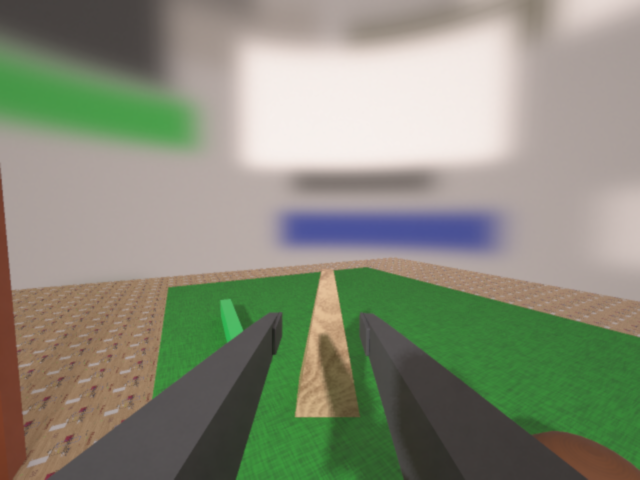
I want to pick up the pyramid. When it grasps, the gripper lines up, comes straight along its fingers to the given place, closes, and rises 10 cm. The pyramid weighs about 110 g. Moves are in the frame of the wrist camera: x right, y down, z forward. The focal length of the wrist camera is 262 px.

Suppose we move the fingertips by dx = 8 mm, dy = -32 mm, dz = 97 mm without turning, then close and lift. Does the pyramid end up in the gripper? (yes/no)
no

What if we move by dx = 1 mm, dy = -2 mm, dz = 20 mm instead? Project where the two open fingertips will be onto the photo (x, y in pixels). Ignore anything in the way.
(288, 311) and (356, 311)

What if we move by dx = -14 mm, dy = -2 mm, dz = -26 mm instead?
(247, 336) and (339, 337)
